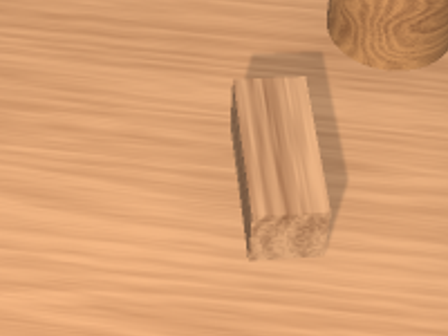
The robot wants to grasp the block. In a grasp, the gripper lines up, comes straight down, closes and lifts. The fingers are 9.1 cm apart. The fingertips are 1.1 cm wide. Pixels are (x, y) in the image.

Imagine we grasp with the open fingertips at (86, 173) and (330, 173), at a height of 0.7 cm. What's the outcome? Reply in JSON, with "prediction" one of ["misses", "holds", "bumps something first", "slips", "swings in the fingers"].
{"prediction": "holds"}
